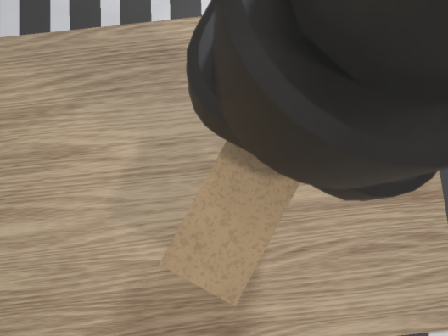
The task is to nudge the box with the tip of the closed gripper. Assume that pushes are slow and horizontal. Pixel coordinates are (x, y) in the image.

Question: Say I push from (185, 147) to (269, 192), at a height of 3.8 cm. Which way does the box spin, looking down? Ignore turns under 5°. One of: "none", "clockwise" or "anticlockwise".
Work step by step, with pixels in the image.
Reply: In the image, it goes mostly right.
The center of mass is at (225, 221).
The push's line passes above the center of mass.
Pushing right, above the center of mass, turns it clockwise.
Answer: clockwise
